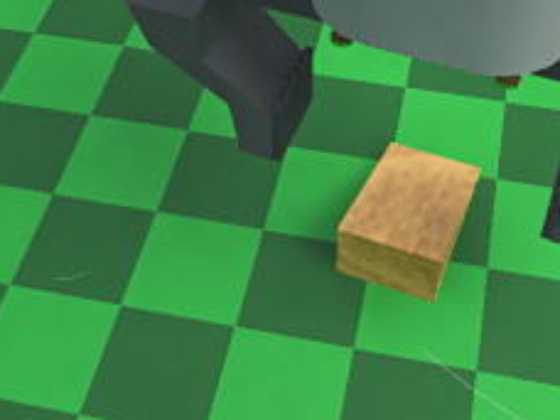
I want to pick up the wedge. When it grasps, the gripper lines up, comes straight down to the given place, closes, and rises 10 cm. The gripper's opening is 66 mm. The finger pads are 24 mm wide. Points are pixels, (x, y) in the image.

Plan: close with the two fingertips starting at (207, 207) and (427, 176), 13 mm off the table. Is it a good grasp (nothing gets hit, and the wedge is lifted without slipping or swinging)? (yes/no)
no
